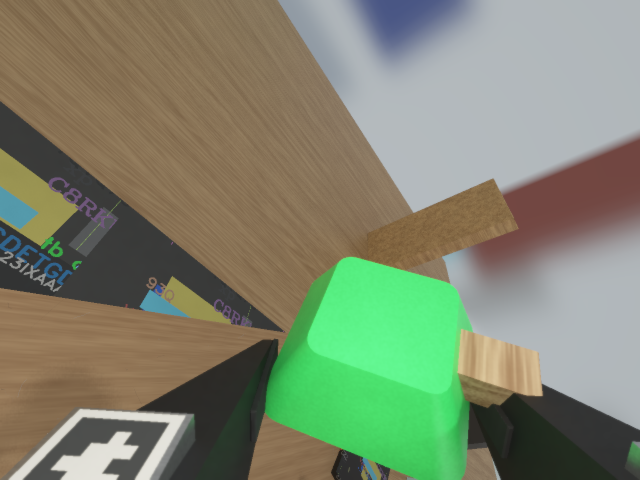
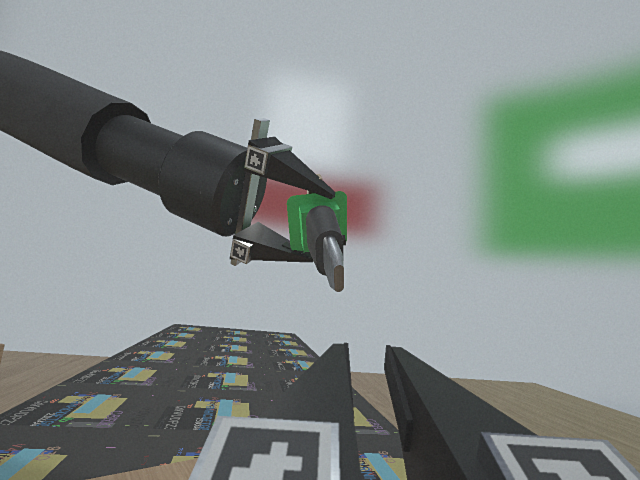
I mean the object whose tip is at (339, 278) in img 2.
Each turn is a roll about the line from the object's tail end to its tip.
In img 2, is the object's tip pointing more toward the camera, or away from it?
toward

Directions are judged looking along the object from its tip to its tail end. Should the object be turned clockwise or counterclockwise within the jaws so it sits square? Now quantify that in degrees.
clockwise, 17°

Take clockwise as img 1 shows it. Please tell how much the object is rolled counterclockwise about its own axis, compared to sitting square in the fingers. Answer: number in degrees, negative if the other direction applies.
-17

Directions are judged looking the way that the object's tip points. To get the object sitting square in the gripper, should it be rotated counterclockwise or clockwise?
counterclockwise
